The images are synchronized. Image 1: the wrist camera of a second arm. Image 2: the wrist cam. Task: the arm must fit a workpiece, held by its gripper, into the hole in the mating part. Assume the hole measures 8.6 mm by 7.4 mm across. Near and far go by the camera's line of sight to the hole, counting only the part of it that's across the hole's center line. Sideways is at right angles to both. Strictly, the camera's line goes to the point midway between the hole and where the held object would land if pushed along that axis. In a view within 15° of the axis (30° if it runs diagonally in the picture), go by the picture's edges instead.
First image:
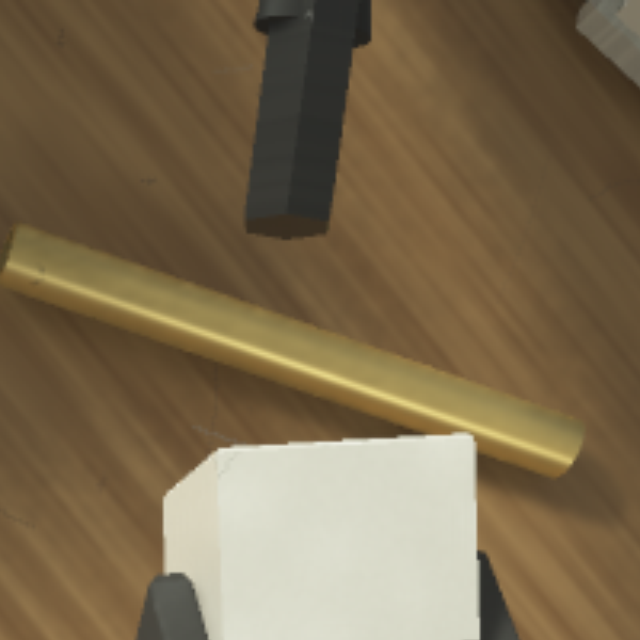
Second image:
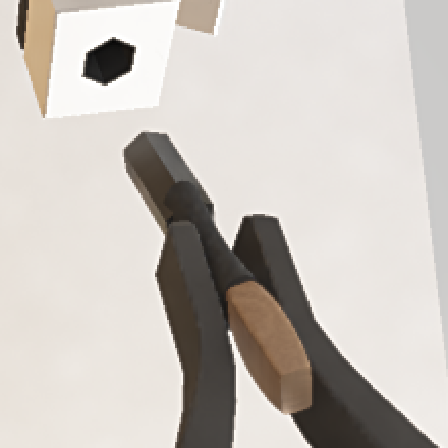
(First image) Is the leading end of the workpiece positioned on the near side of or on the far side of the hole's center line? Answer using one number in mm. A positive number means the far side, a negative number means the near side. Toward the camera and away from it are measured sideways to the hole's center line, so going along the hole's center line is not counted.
-1.4
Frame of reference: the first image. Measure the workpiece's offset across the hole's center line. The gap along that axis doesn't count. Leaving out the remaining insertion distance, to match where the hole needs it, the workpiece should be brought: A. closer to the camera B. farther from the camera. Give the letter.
B
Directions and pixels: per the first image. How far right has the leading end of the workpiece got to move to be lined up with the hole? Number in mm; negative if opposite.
1.1
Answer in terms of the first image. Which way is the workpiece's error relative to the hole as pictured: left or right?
Left
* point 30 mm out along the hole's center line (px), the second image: [161, 201]
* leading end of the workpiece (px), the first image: [286, 227]
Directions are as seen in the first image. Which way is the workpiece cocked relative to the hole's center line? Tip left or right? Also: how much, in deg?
left, 10 degrees
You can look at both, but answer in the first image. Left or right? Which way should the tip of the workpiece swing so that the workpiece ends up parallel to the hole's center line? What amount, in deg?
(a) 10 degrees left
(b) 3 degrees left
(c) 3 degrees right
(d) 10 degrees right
d
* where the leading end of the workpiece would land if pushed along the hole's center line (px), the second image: [114, 69]
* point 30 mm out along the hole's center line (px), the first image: [295, 82]
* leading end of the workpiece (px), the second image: [145, 151]
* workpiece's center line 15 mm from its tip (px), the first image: [312, 28]
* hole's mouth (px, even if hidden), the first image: [308, 464]
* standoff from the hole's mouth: 18.5 mm
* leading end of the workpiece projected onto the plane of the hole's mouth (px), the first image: [294, 463]
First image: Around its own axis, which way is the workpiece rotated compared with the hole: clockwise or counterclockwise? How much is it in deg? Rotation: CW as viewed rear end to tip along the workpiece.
counterclockwise, 14 degrees
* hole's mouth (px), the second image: [109, 61]
